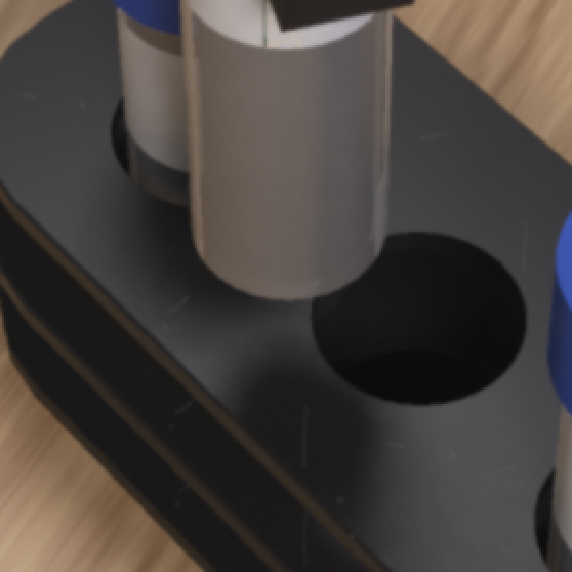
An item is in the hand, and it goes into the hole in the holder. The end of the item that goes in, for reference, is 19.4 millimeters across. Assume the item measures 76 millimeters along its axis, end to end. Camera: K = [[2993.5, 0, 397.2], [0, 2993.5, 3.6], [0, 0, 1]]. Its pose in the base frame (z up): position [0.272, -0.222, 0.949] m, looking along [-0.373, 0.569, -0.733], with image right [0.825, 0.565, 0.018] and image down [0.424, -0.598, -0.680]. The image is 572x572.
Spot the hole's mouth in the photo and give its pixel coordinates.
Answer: [419, 316]
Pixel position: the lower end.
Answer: [289, 228]
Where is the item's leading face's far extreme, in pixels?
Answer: [291, 160]
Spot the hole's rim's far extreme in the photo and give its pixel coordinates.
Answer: [418, 231]
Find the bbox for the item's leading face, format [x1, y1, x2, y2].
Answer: [201, 160, 376, 298]
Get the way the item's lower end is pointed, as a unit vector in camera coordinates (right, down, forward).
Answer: [-0.02, 0.68, 0.73]
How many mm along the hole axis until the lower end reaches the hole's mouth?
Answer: 20.5 mm
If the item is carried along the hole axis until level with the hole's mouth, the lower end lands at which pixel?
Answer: [291, 350]
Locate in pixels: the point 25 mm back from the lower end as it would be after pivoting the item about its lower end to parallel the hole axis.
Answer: [287, 60]
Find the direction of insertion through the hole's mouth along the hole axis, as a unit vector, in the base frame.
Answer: [0.00, 0.00, -1.00]
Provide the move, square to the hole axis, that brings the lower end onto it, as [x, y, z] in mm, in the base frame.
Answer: [8.4, 11.4, 0.0]
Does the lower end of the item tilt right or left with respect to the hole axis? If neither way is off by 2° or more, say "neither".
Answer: neither
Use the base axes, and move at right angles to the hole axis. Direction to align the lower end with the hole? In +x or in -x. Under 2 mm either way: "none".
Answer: +x
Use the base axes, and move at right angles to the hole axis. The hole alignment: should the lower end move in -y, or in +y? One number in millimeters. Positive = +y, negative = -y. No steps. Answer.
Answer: 11.4
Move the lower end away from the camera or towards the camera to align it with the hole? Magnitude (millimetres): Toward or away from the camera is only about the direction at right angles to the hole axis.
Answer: away, 4.6 mm
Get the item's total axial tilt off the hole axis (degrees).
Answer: 0°
